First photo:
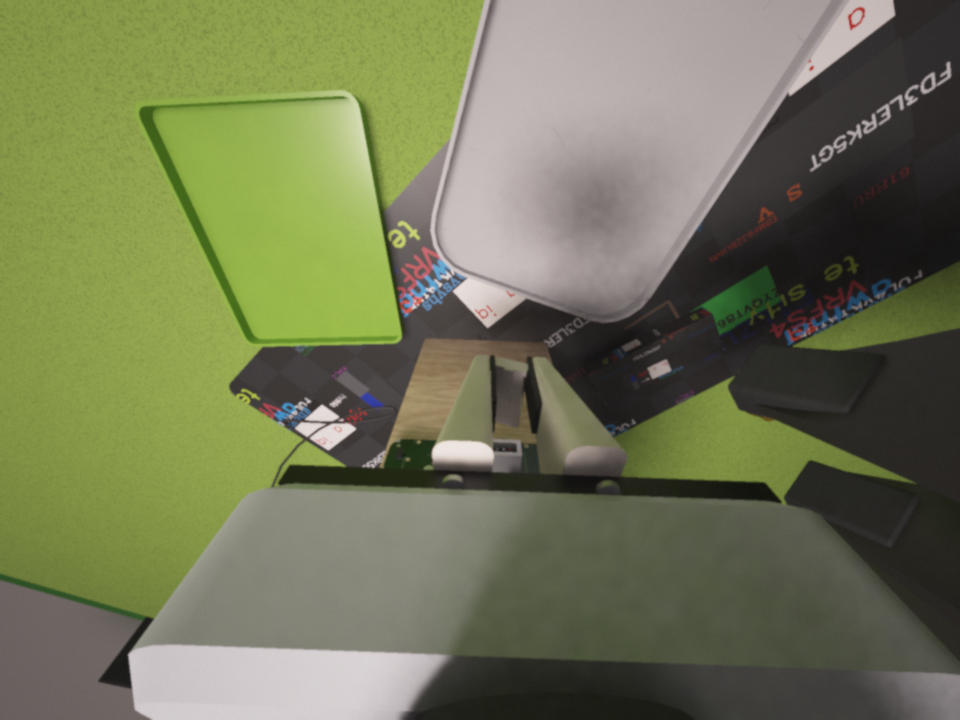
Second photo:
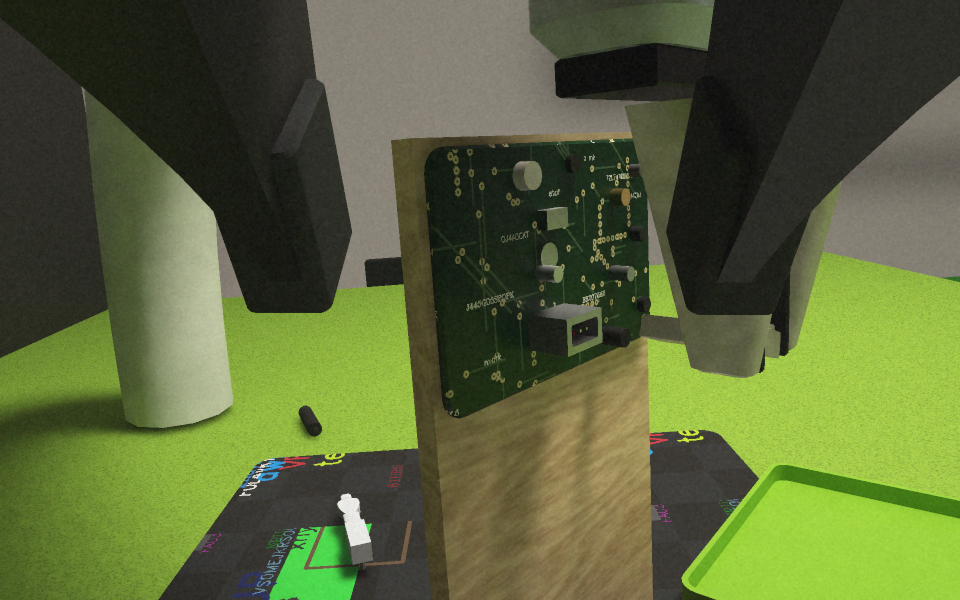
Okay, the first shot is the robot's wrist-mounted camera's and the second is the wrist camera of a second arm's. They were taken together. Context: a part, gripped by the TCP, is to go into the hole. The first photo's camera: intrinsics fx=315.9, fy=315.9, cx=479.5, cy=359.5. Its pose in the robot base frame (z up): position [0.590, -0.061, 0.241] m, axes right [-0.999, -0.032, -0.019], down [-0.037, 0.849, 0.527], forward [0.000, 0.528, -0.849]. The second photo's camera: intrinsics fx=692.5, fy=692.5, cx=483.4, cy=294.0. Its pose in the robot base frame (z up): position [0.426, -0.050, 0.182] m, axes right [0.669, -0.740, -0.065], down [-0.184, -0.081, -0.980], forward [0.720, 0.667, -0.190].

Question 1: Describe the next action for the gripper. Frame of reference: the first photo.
Roll the part 20.3° anticlockwise, as seen from its rear end. Move the part 3.1 mm further from the camera. Then slide it straight in.
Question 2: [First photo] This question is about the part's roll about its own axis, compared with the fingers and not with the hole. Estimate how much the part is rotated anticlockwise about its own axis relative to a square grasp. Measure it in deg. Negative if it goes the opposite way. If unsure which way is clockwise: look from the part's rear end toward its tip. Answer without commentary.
-20.3
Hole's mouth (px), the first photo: [503, 447]
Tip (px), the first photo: [505, 420]
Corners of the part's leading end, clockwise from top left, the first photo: [494, 413], [520, 420], [517, 429], [490, 421]
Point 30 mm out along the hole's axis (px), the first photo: [508, 397]
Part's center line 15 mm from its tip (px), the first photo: [508, 393]
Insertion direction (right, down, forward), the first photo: [-0.03, 0.85, 0.53]
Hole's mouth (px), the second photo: [585, 331]
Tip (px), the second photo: [651, 328]
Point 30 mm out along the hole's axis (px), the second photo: [689, 346]
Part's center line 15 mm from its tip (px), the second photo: [708, 335]
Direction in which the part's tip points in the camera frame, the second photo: [-0.74, -0.08, 0.67]
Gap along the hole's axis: 19.4 mm
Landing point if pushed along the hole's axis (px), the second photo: [586, 319]
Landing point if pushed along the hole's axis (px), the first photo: [502, 452]
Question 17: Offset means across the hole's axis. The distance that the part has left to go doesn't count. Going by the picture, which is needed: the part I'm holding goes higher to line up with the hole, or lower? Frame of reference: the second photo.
lower
